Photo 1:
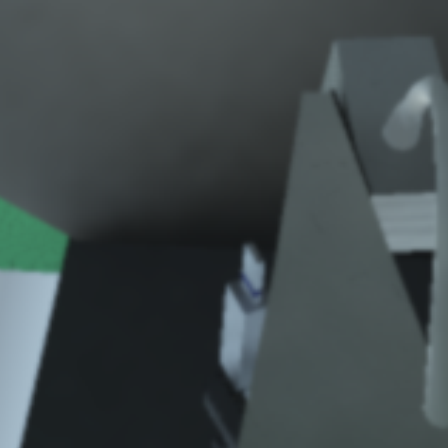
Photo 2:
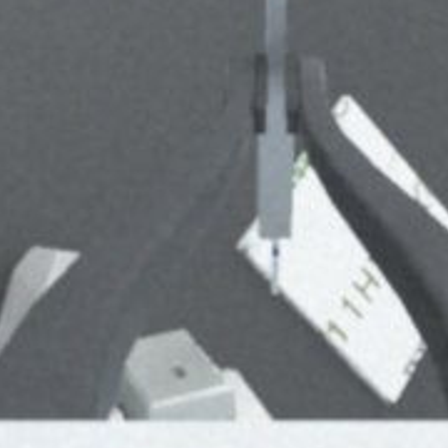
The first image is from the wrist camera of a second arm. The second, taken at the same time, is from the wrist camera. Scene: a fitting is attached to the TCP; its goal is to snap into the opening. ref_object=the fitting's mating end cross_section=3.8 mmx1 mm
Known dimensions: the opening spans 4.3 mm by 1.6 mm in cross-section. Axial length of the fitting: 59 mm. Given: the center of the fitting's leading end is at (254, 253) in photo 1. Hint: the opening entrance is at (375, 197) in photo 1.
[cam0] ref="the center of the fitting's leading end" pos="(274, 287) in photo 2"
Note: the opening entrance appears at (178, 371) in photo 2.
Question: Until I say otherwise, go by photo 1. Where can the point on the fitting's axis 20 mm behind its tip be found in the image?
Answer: (246, 332)

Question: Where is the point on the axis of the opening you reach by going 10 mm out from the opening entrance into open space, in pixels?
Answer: (362, 231)

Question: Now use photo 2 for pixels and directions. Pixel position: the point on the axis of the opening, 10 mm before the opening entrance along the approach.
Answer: (173, 308)

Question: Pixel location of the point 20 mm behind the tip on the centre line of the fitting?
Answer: (275, 167)

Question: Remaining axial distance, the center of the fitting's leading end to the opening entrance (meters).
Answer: 0.011 m

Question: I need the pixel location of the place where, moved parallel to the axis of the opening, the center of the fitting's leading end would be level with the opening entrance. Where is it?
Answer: (279, 353)

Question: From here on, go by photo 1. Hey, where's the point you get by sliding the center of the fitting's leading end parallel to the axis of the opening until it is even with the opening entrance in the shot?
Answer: (263, 217)

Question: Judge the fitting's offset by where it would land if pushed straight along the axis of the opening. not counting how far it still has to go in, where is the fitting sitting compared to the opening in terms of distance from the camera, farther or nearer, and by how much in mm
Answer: nearer, 8 mm

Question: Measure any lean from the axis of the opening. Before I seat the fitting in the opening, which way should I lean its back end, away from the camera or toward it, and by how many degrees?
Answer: Away from the camera, by 9 degrees.

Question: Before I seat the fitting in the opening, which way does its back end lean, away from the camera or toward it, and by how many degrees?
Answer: Toward the camera, by 9 degrees.

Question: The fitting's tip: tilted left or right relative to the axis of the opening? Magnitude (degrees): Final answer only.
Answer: 5° left

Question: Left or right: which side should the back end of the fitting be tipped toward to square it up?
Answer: Left

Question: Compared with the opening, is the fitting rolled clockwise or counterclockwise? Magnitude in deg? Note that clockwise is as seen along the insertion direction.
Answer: Can't tell exactly from this view: somewhere between 32° clockwise and 4° clockwise. A closer look or another angle would help.

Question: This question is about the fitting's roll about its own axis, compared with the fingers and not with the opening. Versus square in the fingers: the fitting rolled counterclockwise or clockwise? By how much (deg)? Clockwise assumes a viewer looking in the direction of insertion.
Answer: Can't tell exactly from this view: somewhere between 14° clockwise and 14° counterclockwise. A closer look or another angle would help.

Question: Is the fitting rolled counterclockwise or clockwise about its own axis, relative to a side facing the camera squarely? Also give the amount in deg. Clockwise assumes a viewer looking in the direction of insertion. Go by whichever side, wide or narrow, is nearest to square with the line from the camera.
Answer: Can't tell exactly from this view: somewhere between 37° clockwise and 10° clockwise. A closer look or another angle would help.

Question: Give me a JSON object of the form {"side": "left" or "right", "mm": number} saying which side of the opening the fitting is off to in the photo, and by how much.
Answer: {"side": "left", "mm": 13}

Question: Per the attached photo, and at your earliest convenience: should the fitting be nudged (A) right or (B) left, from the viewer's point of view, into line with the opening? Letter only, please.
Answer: A

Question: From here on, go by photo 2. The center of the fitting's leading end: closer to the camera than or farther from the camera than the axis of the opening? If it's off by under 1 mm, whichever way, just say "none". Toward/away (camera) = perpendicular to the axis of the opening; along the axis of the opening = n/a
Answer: farther

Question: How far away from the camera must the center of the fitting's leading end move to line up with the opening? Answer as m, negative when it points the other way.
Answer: -0.003

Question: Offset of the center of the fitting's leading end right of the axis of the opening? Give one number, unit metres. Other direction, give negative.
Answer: 0.015
